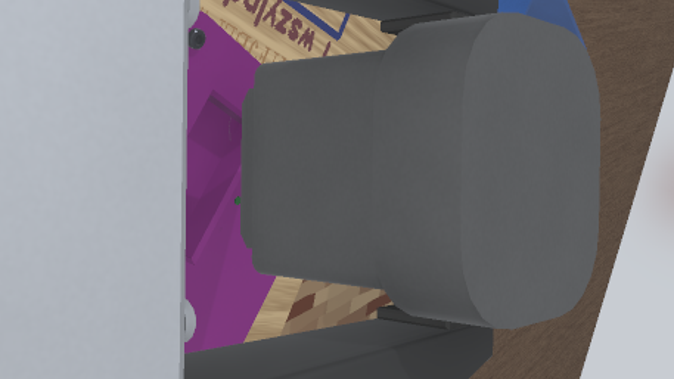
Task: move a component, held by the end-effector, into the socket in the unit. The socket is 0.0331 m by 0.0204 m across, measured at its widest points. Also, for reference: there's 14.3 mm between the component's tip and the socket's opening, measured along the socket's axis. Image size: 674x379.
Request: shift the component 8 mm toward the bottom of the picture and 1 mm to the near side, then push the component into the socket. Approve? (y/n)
No. Swing the component's tail end 14° toward the bottom of the picture and 16° to the far side, pivoting on its tip. Twist it 22° clockwise, as seen from its tail end. Then make that move, and guide it straight in.
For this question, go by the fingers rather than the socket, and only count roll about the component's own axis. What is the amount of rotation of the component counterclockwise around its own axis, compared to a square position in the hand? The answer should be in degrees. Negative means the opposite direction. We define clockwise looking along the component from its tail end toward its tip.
0
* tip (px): (270, 169)
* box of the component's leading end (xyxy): [240, 103, 299, 233]
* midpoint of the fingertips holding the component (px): (461, 171)
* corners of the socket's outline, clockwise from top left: (213, 95), (261, 132), (194, 260), (136, 236)
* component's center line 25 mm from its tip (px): (357, 169)
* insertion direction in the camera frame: [-0.84, -0.32, 0.43]
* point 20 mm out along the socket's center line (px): (273, 211)
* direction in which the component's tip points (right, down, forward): [-0.79, -0.02, 0.62]
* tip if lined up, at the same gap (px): (253, 202)
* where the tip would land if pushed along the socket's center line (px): (221, 148)
